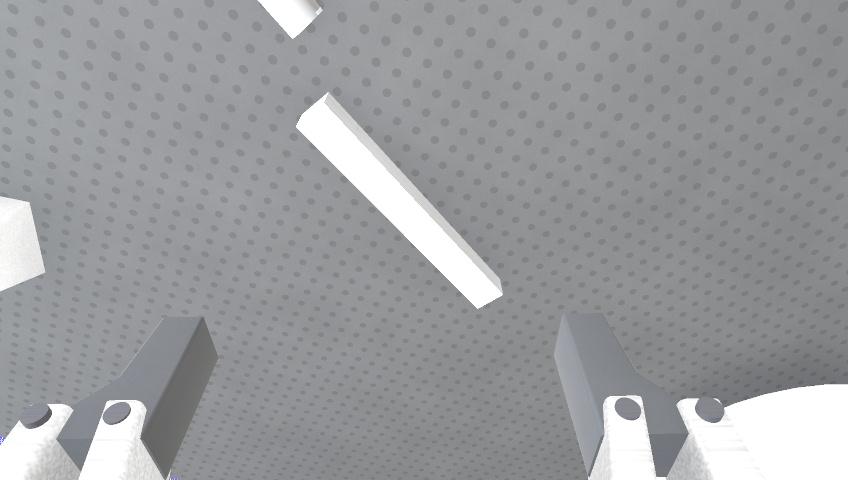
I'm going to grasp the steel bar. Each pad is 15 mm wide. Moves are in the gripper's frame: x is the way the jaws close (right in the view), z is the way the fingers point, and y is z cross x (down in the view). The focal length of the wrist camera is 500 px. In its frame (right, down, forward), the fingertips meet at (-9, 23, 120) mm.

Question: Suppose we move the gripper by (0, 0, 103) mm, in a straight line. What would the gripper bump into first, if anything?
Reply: Nothing
